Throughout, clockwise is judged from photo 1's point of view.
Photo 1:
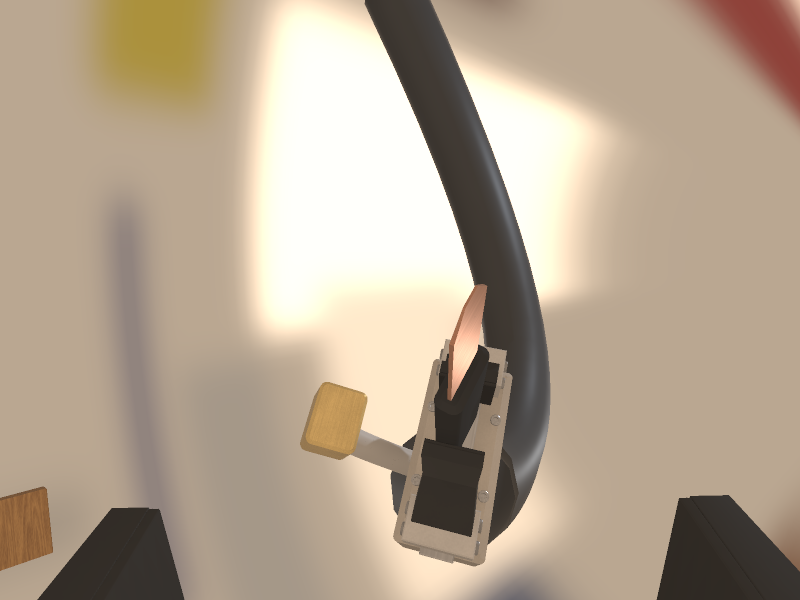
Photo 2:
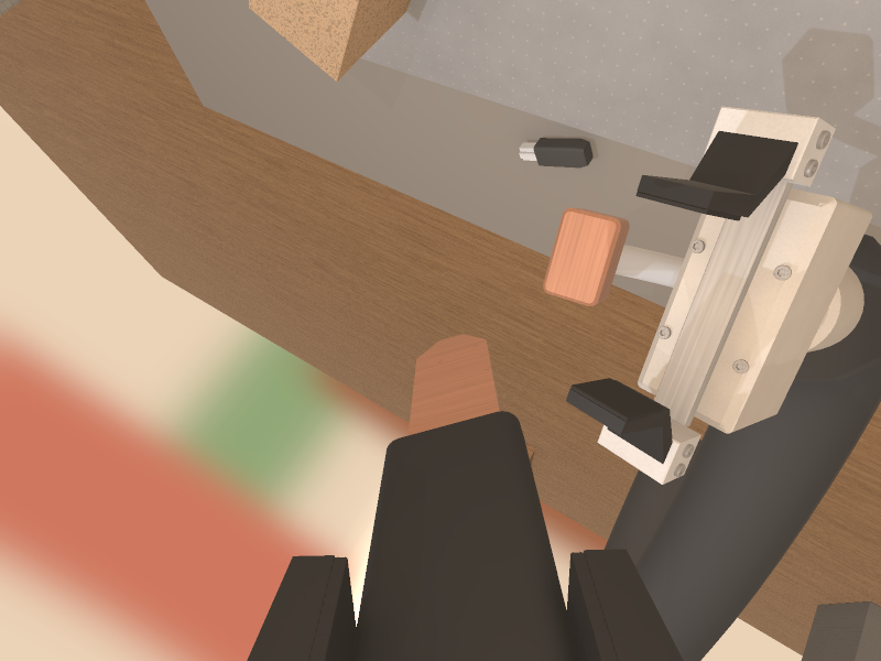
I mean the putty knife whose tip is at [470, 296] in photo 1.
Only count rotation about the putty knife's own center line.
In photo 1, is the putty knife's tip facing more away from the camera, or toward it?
toward

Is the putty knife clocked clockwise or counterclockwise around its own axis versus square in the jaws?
clockwise
